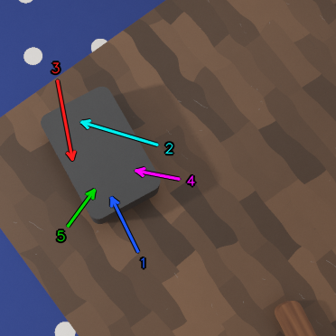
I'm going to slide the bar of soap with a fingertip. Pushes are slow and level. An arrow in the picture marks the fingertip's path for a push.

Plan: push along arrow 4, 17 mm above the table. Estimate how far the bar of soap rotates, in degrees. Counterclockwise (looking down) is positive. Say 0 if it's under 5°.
-14
